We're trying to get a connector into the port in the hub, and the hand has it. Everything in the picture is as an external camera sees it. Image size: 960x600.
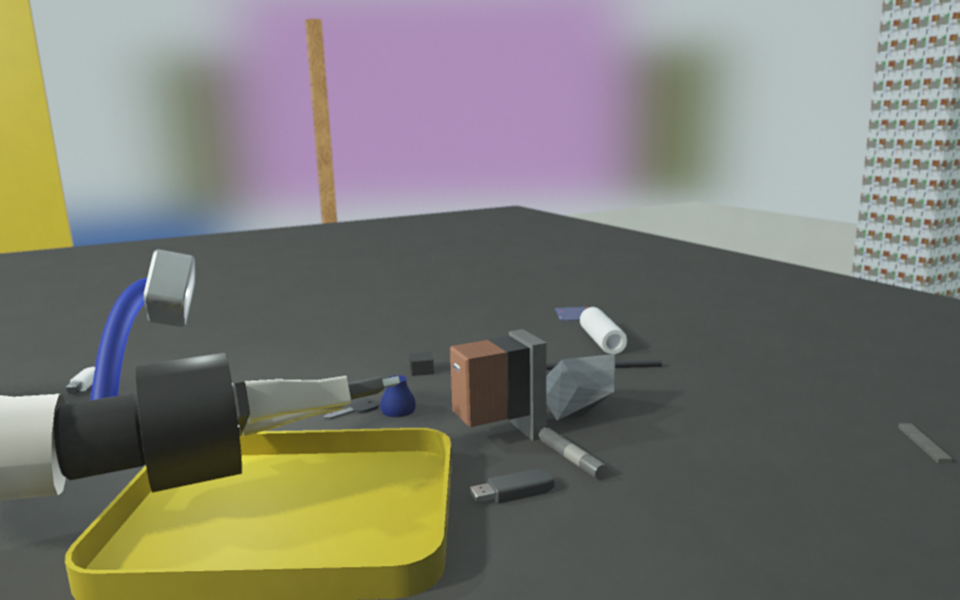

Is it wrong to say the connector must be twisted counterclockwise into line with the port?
Yes
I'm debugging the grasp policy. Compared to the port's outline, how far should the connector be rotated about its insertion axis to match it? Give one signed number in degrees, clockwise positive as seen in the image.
30.0°
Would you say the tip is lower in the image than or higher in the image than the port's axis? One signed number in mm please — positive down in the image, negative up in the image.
+2.1
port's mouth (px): [456, 367]
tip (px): [396, 381]
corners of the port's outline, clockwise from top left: [452, 361], [459, 366], [459, 373], [453, 367]
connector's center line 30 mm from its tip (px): [353, 390]
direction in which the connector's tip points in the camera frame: [0.87, -0.15, 0.47]
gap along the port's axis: 43.4 mm
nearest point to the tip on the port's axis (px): [395, 378]
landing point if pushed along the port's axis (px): [456, 370]
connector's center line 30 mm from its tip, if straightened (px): [352, 389]
